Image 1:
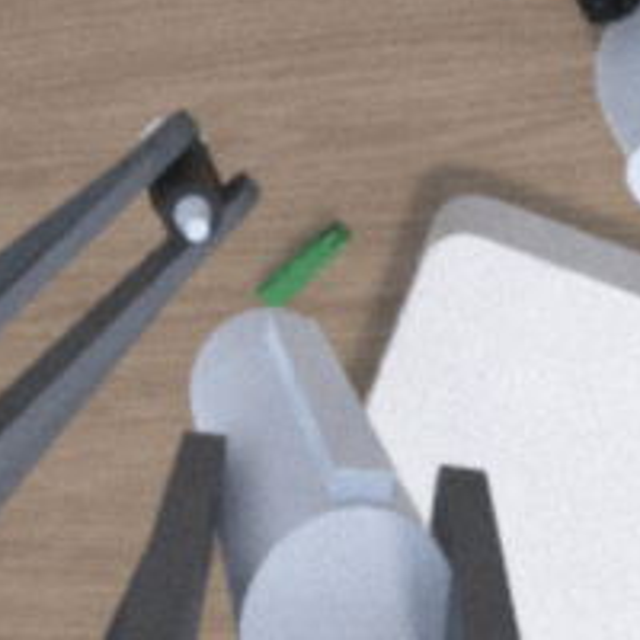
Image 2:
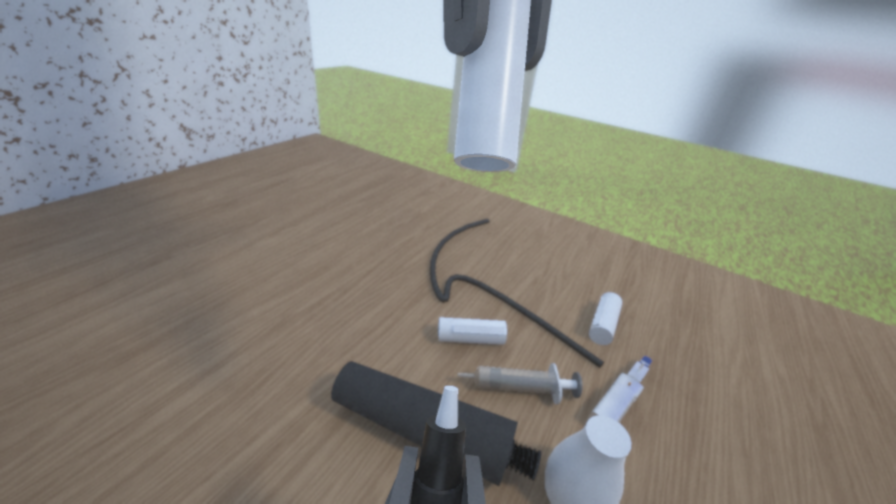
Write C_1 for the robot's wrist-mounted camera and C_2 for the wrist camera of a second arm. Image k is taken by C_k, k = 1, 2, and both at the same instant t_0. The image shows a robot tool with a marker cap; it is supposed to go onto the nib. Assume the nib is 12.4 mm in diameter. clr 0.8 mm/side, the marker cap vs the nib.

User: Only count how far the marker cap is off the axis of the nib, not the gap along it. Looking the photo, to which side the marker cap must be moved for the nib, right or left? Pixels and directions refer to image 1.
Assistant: Left
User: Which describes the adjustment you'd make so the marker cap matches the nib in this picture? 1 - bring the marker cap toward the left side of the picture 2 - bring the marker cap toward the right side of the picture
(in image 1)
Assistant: 1
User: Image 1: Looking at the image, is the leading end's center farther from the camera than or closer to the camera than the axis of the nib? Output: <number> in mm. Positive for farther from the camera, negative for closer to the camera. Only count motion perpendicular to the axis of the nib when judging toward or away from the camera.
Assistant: -0.1
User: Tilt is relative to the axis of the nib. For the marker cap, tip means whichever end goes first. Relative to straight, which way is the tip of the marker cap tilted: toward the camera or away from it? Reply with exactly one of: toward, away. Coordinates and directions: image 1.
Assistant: away
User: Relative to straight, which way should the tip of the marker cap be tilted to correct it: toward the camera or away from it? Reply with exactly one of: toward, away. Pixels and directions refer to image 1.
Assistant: toward
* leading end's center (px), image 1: [264, 382]
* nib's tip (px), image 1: [197, 230]
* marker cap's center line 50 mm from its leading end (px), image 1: [348, 618]
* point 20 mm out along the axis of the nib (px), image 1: [209, 269]
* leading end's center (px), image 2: [484, 164]
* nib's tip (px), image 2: [451, 388]
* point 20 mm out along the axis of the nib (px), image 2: [460, 317]
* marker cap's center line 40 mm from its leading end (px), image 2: [497, 27]
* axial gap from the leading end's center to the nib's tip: 63.7 mm
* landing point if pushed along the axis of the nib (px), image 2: [454, 385]
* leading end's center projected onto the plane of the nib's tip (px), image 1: [210, 224]
